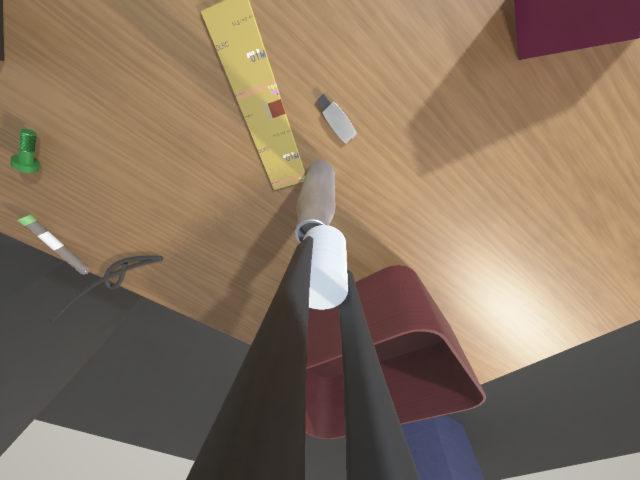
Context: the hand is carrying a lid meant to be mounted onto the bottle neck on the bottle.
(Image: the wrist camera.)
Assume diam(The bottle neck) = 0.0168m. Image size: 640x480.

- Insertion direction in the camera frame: [0.04, -0.54, 0.84]
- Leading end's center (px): (324, 243)
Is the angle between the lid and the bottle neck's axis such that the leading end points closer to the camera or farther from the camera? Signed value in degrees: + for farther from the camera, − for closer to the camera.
1
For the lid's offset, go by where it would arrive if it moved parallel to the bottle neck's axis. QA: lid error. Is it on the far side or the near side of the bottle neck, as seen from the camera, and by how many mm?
Far side, 3 mm
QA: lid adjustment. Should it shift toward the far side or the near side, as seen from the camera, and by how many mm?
Near side, 3 mm
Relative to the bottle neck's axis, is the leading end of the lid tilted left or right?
Right
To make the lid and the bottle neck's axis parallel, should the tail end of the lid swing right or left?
Right
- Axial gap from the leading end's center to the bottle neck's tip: 2 mm
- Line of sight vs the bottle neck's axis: 32°
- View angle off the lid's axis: 32°
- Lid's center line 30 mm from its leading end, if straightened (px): (322, 288)
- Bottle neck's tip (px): (312, 235)
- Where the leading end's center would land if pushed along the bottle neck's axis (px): (324, 241)
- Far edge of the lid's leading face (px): (322, 261)
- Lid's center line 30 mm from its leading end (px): (319, 286)
